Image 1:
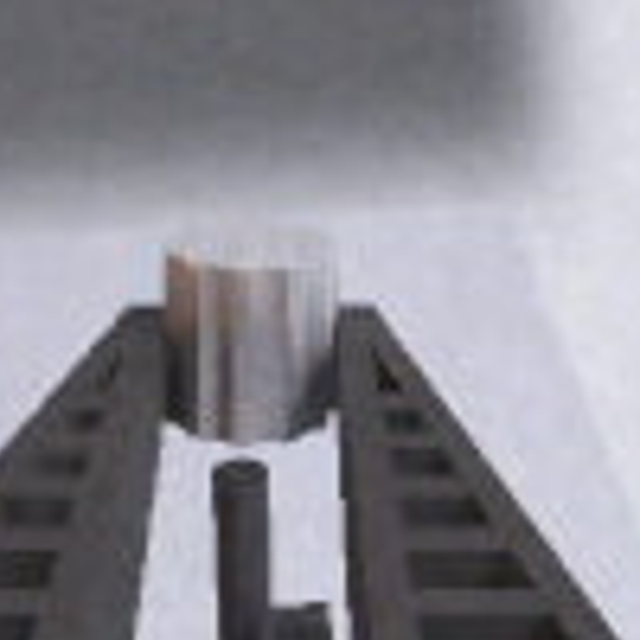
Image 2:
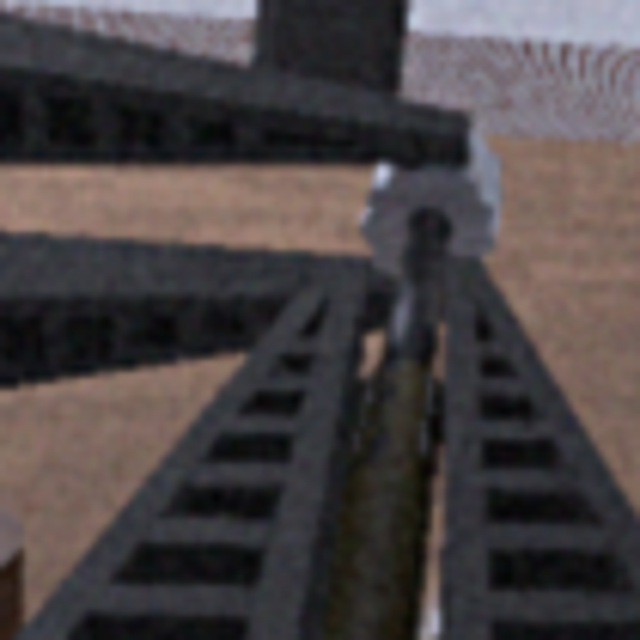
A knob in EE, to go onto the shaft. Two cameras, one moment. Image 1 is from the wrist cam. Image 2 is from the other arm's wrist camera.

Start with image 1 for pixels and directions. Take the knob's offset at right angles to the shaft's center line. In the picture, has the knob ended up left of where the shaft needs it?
No
